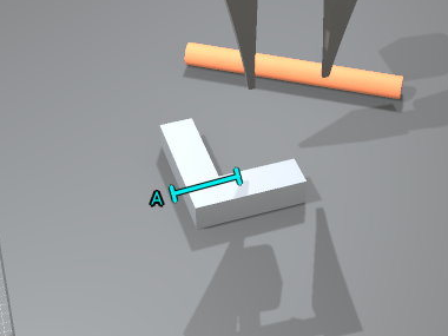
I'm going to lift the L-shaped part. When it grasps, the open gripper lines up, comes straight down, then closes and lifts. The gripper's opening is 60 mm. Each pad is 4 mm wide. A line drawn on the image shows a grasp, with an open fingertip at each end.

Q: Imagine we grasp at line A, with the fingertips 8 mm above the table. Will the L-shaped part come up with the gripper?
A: Yes.
